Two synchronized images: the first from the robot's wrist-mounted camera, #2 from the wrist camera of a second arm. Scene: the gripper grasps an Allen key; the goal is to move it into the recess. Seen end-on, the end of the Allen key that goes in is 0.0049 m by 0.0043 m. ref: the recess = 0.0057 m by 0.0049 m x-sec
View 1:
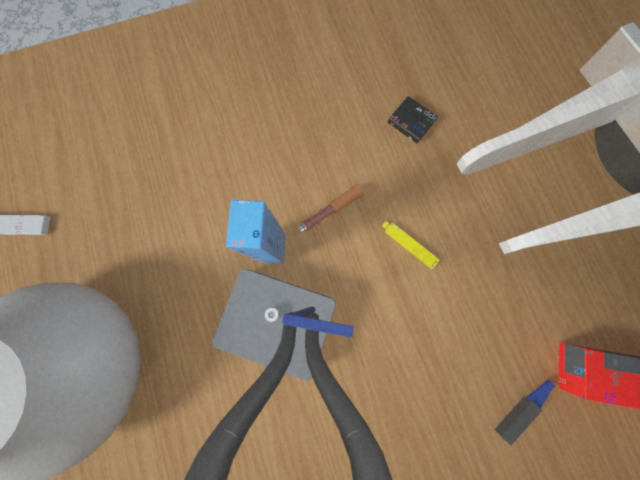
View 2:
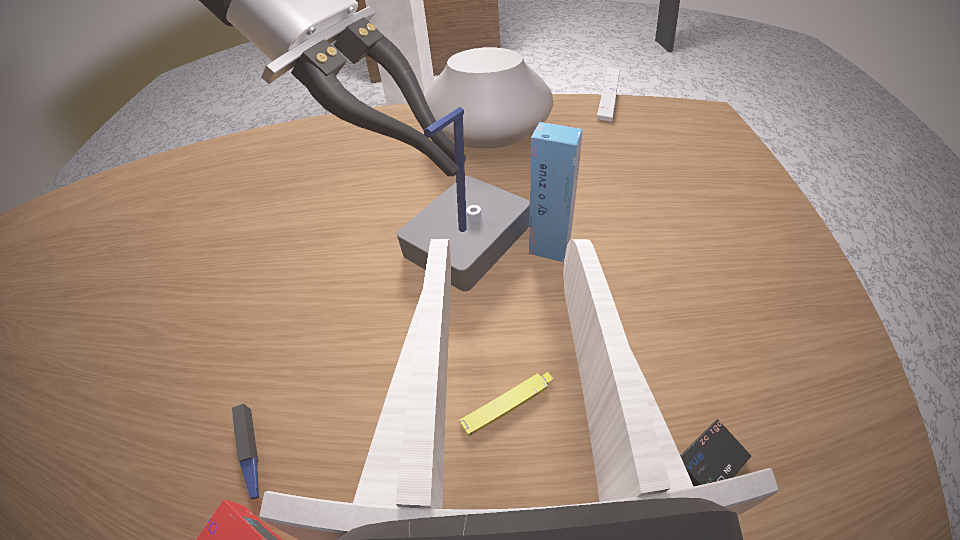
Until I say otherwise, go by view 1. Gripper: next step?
Swing the Allen key's back end 6° right, pivoting on its tip. Twist it 9° clockwise, as seen from its back end. Move the Allen key 30.2 mm left and 4.4 mm down in the image. Then push it straight in.
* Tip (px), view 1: [312, 309]
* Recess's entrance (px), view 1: [271, 314]
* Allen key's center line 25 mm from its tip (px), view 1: [307, 312]
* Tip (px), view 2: [462, 229]
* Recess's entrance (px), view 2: [473, 209]
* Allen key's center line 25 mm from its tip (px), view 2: [461, 195]
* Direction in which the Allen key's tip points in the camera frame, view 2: [0.01, 0.71, 0.70]
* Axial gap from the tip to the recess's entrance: 10.5 mm
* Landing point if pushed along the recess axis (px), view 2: [464, 241]
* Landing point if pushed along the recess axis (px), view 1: [312, 308]

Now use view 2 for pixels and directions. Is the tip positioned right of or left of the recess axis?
Left

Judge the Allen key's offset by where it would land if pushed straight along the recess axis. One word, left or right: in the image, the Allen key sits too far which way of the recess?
left

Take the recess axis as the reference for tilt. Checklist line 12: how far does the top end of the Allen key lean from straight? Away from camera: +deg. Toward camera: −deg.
5°

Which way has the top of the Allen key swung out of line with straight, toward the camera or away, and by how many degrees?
Away from the camera, 5°
